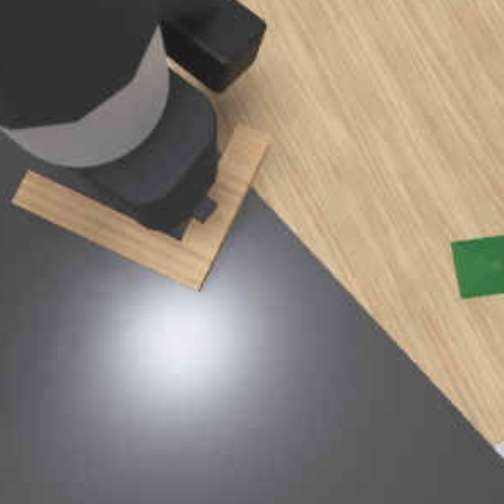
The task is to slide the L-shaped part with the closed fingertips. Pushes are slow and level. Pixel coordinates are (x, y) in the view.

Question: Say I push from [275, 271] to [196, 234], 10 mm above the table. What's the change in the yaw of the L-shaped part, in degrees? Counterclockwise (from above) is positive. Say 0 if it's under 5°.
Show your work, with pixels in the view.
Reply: In the view, it goes mostly left.
The center of mass is at [160, 217].
The push's line passes through the center of mass.
Pushing left, through the center of mass, slides it with almost no turn.
Answer: 0
